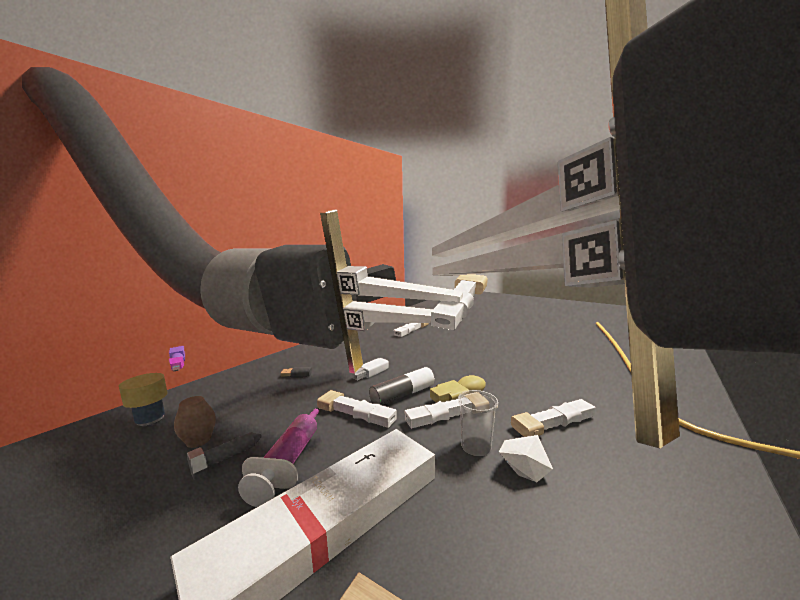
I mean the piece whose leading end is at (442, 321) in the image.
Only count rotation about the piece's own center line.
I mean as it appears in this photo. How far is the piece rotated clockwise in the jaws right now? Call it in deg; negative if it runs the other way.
5
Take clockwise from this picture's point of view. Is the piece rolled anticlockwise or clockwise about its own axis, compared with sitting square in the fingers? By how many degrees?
clockwise, 5°
